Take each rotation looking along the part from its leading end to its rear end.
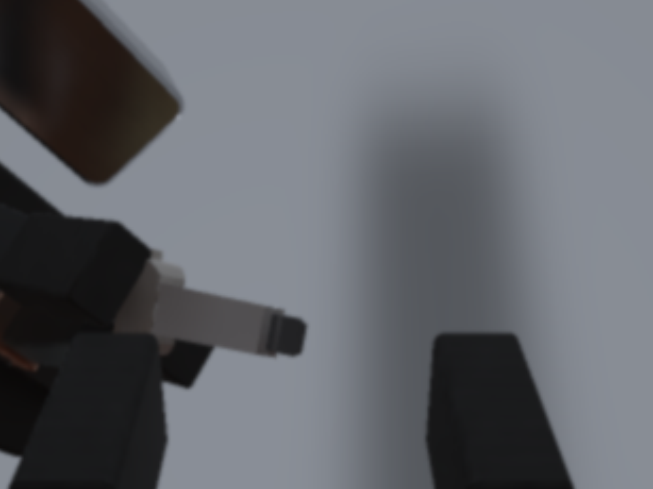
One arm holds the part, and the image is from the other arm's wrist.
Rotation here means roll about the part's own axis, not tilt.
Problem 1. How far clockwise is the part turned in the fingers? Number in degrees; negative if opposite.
-24.5

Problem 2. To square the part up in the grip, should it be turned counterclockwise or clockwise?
clockwise
